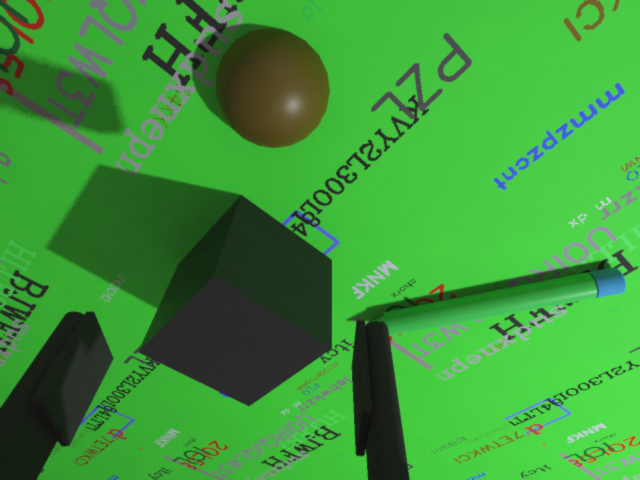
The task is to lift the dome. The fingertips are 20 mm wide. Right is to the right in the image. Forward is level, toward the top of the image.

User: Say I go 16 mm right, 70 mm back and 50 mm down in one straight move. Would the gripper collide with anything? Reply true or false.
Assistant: true
